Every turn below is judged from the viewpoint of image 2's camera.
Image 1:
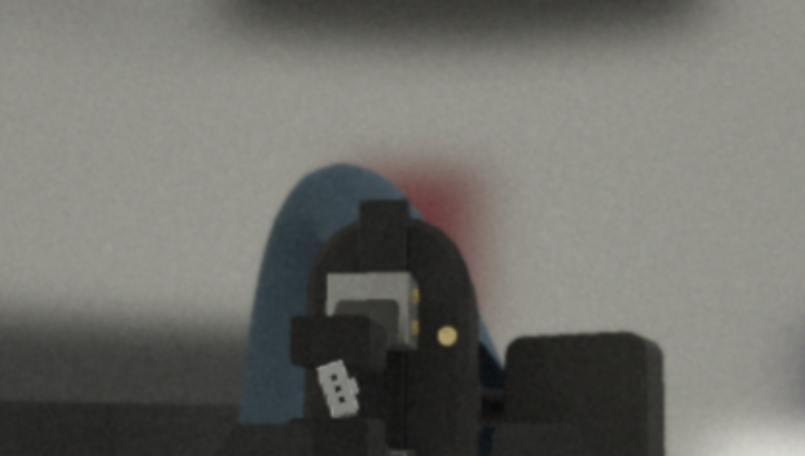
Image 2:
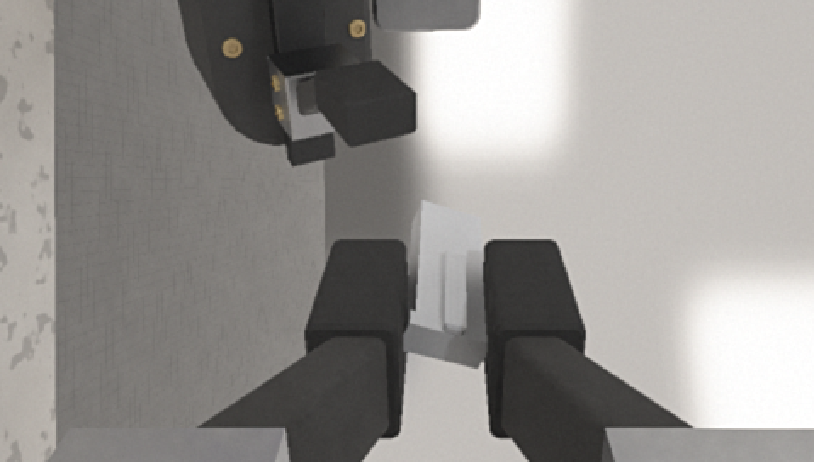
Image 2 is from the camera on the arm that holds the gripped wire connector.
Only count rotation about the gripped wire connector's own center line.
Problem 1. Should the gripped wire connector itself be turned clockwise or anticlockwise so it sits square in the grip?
anticlockwise
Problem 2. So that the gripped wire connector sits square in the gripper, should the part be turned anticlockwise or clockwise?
anticlockwise
